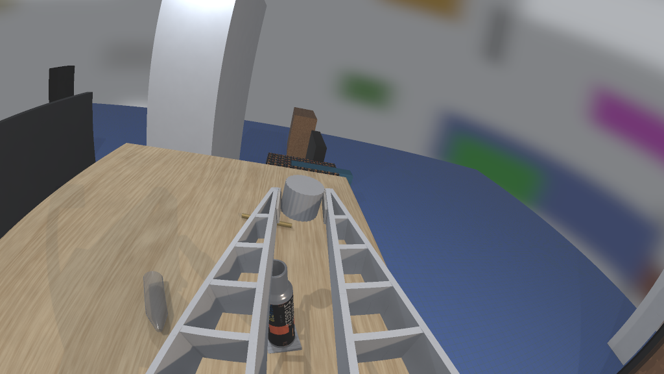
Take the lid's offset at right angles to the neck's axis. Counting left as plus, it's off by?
-17.0 mm
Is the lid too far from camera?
Yes
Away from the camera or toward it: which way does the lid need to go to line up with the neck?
toward
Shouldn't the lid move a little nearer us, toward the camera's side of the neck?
Yes
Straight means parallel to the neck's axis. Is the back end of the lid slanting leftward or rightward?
It slants rightward.
